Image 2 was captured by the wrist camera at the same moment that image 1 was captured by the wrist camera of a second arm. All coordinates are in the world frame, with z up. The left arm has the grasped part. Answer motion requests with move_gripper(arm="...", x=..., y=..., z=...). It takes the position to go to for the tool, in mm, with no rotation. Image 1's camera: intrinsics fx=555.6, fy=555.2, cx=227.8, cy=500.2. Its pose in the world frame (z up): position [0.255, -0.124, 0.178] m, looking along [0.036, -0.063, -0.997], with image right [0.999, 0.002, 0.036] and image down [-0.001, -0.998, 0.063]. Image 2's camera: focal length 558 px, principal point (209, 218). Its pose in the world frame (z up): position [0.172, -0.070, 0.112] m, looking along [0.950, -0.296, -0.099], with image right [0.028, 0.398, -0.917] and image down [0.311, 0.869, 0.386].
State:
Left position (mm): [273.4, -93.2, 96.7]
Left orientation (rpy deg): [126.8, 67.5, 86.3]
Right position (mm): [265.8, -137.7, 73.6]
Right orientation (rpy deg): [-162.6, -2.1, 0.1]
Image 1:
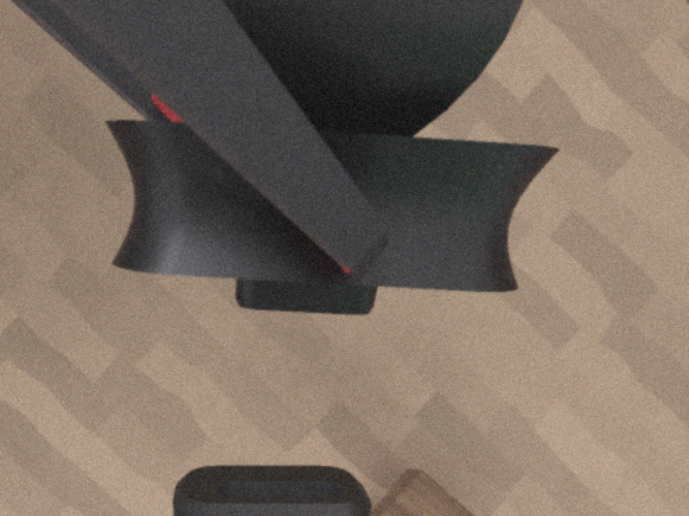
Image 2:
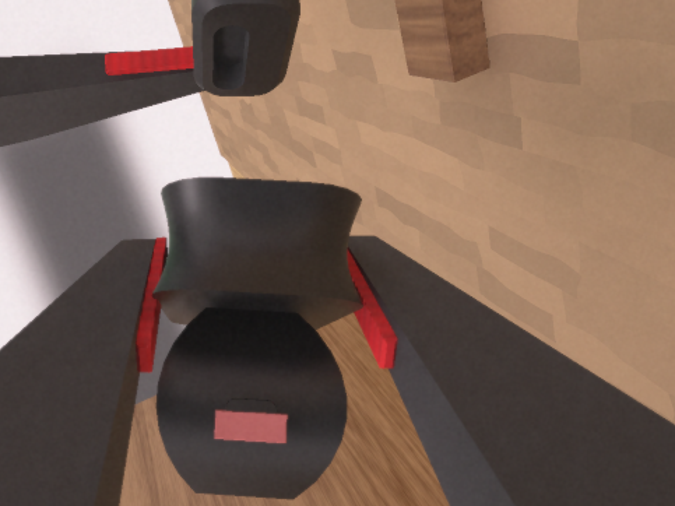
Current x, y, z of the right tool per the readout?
[265.8, -137.7, 73.6]
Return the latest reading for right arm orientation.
[-162.6, -2.1, 0.1]
